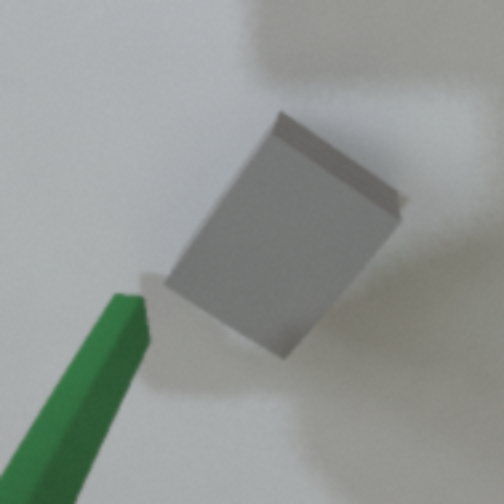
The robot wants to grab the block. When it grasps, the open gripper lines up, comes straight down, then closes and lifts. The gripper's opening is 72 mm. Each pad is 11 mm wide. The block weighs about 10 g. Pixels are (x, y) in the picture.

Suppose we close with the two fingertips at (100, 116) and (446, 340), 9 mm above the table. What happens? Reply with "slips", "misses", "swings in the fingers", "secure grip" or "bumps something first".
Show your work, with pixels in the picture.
Way in: clear.
The fingers overlap it by 5 mm from their tips.
Width at the pads: 24 mm
Once gripped, the pads press on it head-on.
Weight: about 10 g
Center of mass: (281, 238), 1 mm horizontally from the middle of where it's gripped
The pads can hold that.
Answer: secure grip
